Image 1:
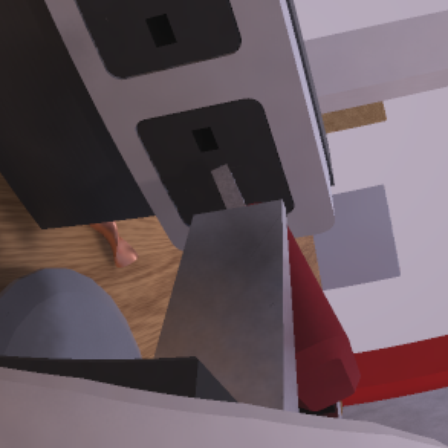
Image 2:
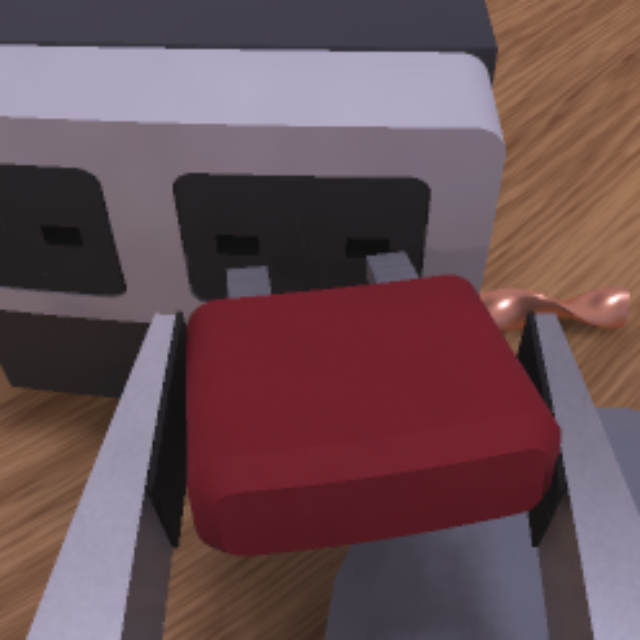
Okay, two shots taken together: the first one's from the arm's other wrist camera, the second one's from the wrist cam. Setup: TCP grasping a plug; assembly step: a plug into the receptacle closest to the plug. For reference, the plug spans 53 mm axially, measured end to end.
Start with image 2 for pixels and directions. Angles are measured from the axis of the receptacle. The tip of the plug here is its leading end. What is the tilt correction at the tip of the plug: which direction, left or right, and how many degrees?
Right, 9°

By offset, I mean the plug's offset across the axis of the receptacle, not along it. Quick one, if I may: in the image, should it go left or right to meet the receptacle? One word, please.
left

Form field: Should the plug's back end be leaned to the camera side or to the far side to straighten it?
The back end should be leaned 20° to the far side.

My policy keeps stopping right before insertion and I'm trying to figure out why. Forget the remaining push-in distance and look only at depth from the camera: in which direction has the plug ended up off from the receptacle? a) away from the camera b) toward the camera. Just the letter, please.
b

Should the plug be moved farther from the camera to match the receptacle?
Yes

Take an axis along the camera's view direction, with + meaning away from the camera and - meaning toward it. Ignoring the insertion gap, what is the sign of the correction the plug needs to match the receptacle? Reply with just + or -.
+
